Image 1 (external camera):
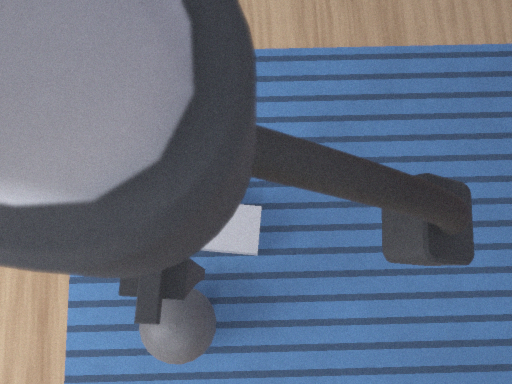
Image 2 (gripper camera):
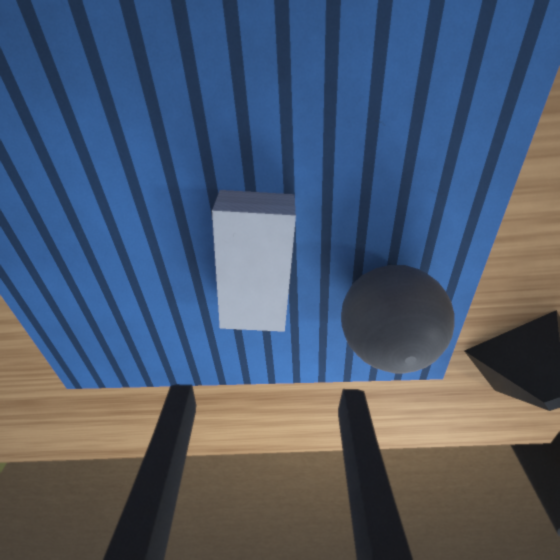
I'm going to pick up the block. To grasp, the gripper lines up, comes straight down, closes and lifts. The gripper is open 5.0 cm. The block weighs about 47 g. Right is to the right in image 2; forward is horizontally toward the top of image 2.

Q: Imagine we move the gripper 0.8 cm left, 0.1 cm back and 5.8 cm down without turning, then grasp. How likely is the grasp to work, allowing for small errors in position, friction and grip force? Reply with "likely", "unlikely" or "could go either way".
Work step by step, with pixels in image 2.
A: Open fingertips: [203, 289] and [307, 292]
Their height above the table: 2.5 cm
Way in: clear.
Between the pads: nothing. They close 0.3 cm short of it.
Answer: unlikely
